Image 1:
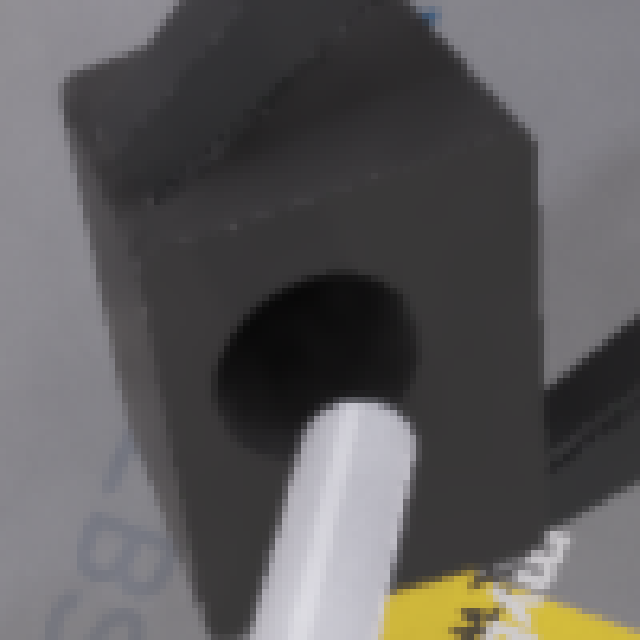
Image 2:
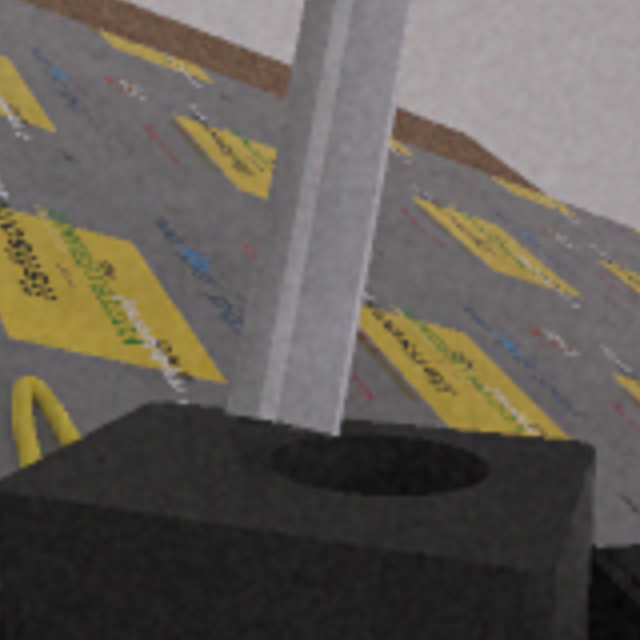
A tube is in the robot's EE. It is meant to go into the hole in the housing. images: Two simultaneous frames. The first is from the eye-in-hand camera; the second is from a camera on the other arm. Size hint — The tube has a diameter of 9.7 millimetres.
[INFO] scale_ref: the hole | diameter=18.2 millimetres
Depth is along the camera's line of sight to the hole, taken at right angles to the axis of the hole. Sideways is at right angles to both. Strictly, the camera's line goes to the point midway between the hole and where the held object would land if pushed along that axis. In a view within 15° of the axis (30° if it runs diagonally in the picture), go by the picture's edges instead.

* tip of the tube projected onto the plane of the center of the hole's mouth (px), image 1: (348, 434)
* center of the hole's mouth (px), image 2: (376, 462)
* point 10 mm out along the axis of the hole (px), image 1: (346, 425)
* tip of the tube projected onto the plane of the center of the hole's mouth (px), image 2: (281, 459)
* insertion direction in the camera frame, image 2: [0.04, 0.99, 0.14]
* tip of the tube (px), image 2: (281, 426)
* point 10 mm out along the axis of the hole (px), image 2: (376, 347)
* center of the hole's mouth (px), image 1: (316, 369)
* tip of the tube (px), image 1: (356, 450)
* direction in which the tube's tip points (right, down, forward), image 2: [-0.21, 0.97, -0.14]
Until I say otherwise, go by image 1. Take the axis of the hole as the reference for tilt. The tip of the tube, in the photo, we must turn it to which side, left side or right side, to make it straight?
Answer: left
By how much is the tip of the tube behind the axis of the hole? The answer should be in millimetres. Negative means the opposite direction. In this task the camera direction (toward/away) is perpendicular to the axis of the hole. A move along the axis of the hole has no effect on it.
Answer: 8
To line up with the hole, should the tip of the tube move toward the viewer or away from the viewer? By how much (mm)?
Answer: toward, 8 mm
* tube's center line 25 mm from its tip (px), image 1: (321, 607)
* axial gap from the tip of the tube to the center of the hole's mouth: 3 mm
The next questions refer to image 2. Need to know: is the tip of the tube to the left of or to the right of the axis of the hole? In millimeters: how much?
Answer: left, 8 mm
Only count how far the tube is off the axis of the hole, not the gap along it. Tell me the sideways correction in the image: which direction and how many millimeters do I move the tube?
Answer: Right, 8 mm
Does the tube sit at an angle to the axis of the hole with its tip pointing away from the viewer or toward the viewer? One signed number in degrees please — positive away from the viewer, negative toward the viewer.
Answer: -19.3
